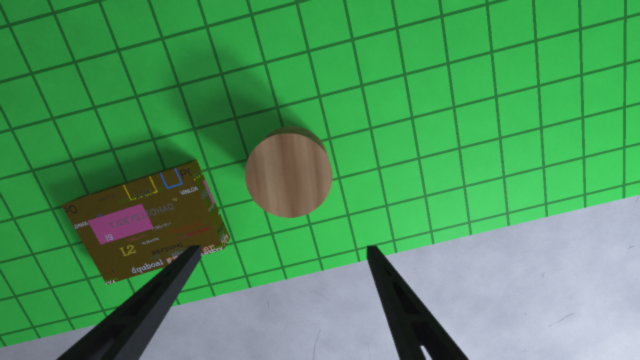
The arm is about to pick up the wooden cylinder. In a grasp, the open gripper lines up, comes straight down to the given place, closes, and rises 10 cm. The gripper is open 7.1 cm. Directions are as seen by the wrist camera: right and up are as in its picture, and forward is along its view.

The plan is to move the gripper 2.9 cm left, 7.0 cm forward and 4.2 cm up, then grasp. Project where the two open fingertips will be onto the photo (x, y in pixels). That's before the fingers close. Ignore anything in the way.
(196, 162) and (306, 163)

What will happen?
A finger hits the wooden cylinder on the way in.
